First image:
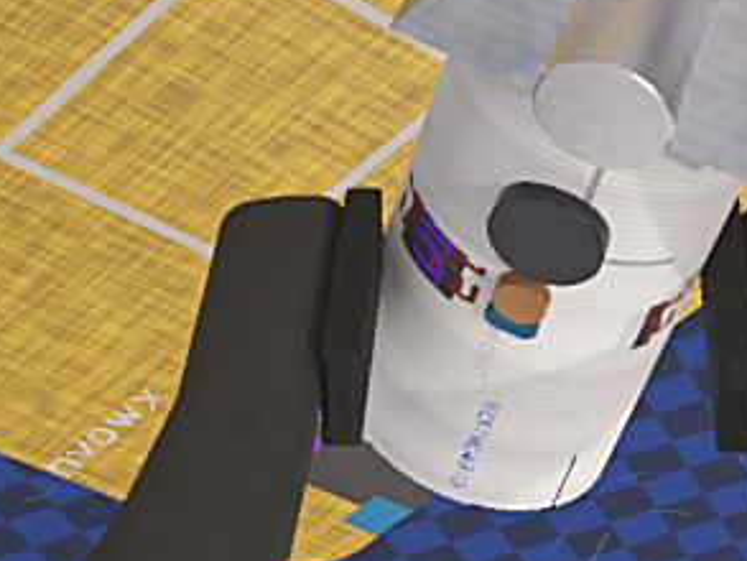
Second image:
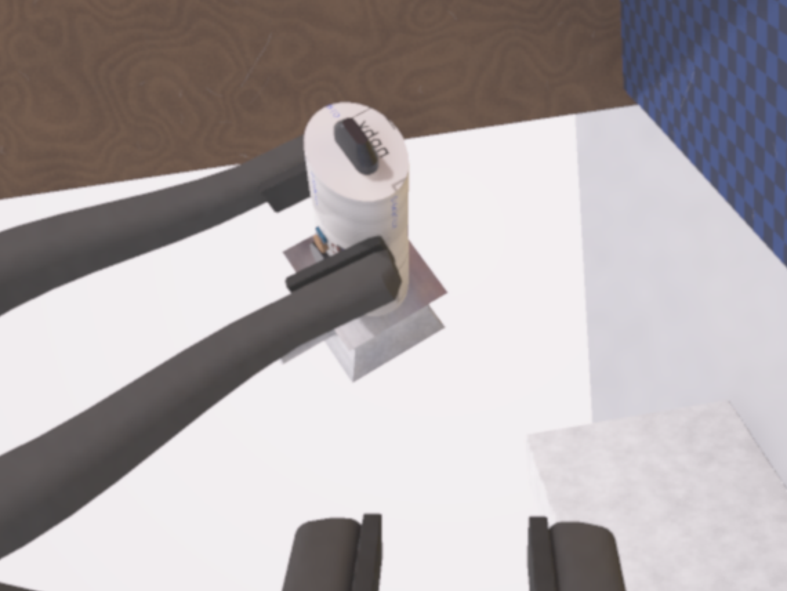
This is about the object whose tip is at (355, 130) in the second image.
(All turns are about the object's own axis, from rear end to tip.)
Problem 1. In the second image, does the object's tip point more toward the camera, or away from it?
Toward
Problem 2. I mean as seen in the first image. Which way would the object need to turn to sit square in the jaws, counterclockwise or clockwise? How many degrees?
Counterclockwise, 16.7 deg
